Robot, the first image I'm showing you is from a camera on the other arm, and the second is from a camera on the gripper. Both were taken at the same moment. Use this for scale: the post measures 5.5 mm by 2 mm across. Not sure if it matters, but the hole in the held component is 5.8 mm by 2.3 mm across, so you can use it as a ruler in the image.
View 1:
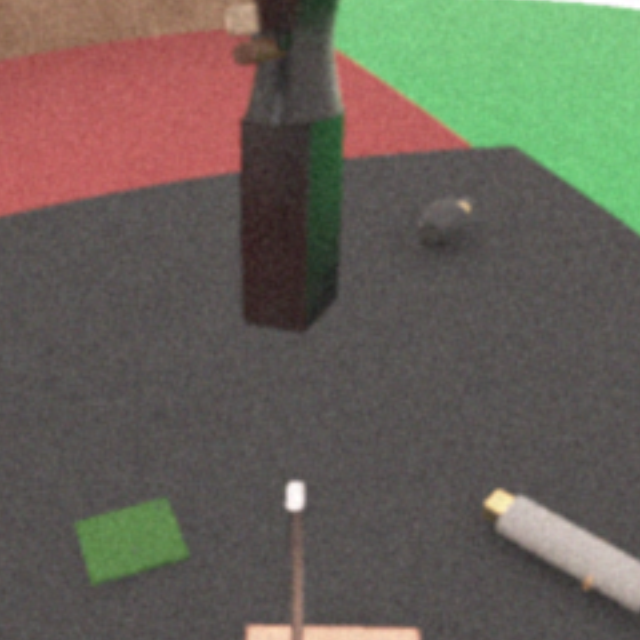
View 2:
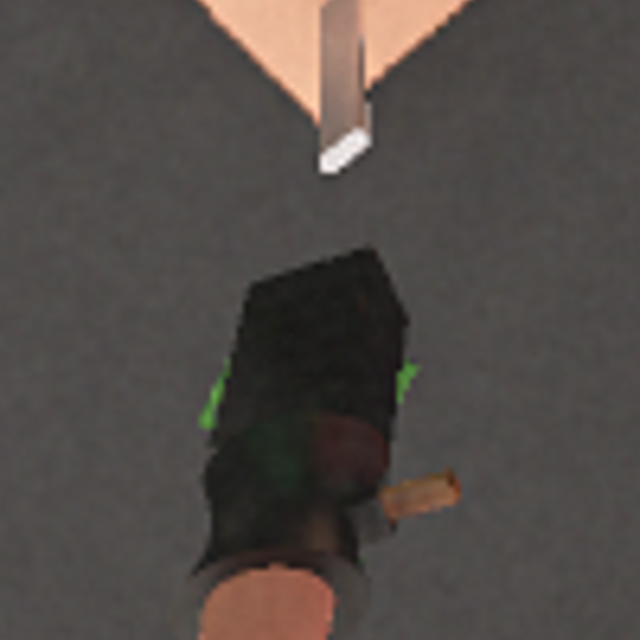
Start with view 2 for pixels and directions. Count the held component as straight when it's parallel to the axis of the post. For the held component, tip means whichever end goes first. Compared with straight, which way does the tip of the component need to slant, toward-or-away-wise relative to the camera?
Away from the camera

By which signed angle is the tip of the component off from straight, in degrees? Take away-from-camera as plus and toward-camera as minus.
-5°

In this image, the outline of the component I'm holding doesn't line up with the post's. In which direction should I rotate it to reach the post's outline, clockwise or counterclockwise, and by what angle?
Counterclockwise, 19°.

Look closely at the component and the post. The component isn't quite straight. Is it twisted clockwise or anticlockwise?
clockwise

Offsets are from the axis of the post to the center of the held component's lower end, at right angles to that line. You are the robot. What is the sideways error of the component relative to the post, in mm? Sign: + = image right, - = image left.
-1.4 mm

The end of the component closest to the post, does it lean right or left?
It leans right.

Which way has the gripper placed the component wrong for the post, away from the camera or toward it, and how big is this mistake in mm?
Away from the camera, 1.9 mm.
